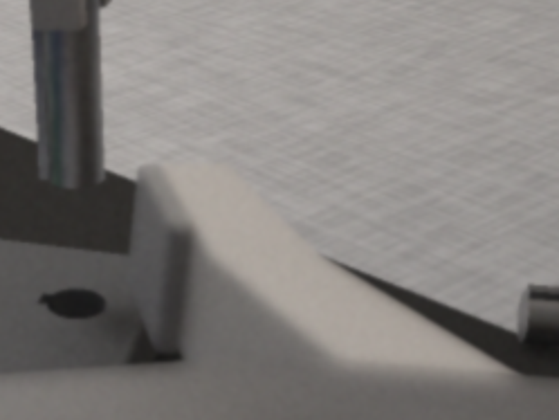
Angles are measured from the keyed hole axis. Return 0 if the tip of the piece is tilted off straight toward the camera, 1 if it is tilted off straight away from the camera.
0
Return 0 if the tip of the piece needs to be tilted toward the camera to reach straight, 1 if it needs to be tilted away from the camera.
1
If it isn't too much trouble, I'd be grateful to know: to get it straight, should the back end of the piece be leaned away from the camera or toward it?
Toward
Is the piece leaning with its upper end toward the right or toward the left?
Its upper end is leaning toward the left.
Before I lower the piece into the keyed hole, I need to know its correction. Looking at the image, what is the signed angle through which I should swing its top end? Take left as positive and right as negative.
-2°
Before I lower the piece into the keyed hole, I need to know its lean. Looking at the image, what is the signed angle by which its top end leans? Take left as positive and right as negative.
2°
